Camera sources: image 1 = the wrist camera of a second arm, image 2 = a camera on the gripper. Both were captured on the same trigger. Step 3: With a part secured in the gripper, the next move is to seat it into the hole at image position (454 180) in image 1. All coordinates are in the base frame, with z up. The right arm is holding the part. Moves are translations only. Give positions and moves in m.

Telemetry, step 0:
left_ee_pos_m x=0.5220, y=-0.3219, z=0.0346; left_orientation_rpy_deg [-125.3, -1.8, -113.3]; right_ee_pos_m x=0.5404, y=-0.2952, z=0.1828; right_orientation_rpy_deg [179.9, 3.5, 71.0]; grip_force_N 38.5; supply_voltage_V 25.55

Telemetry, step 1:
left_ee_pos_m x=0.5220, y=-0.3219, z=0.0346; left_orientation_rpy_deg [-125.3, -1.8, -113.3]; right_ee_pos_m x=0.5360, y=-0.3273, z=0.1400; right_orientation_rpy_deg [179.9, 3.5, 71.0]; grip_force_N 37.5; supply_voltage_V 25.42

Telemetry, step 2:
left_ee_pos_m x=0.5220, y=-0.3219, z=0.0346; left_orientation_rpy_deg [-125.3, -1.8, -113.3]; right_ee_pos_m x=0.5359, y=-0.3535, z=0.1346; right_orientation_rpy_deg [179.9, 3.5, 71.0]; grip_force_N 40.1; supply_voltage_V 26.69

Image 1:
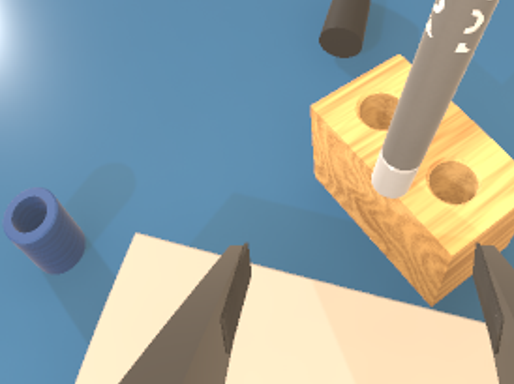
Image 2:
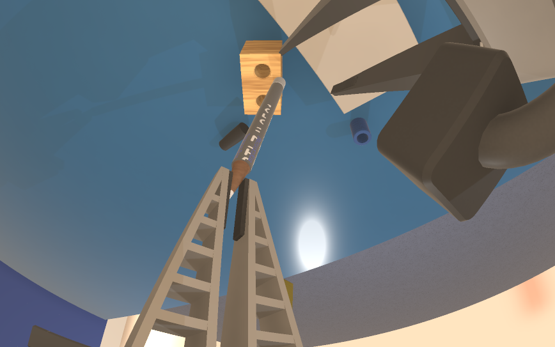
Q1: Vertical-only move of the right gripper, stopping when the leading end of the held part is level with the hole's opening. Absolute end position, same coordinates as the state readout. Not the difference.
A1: x=0.5359, y=-0.3535, z=0.1339
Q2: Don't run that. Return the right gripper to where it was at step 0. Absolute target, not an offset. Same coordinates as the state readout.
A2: x=0.5404, y=-0.2952, z=0.1828
